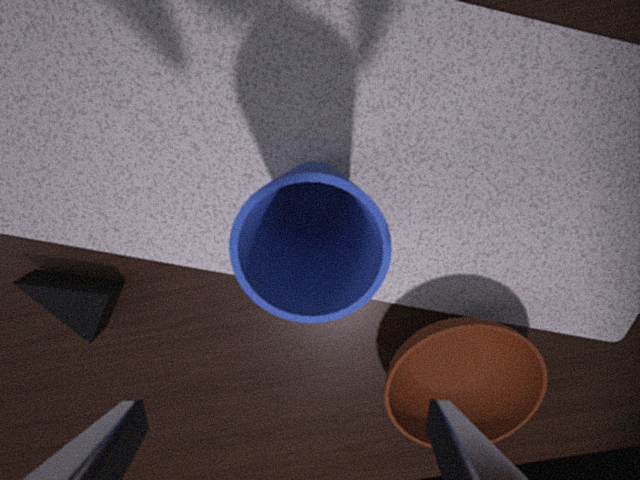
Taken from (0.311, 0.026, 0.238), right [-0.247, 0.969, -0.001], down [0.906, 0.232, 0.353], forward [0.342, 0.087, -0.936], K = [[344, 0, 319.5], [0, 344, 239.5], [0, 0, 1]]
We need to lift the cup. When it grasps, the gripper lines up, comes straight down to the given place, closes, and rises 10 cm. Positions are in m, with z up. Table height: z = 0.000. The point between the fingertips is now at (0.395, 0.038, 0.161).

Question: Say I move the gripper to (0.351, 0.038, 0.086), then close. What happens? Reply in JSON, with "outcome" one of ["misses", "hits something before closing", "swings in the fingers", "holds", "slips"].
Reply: {"outcome": "holds"}

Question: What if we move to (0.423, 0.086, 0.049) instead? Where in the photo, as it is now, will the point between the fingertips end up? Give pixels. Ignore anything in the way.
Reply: (367, 314)

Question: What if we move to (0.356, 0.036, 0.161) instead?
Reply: (313, 301)

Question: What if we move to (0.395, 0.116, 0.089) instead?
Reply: (449, 325)

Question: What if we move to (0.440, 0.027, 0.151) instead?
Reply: (234, 475)

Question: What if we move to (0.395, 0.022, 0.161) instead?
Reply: (235, 403)

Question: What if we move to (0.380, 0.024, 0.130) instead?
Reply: (265, 304)

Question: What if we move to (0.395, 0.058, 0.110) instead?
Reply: (342, 325)

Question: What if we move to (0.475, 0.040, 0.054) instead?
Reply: (278, 369)
